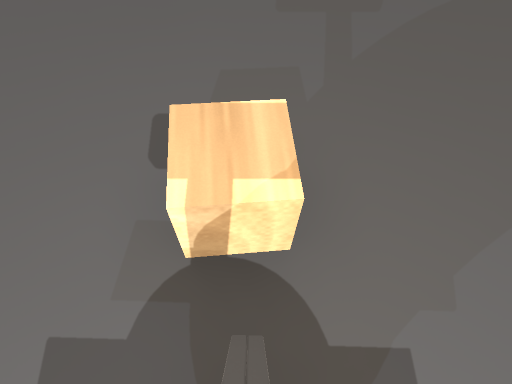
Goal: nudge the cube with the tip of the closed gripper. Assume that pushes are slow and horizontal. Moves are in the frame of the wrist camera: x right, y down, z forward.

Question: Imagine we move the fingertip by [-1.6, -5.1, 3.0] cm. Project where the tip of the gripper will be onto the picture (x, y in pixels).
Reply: [210, 196]

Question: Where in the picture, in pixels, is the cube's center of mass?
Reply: [233, 181]

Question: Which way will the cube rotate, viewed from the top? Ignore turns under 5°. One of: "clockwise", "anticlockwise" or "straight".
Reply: clockwise

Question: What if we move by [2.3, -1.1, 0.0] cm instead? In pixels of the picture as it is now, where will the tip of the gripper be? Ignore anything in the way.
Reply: [317, 320]
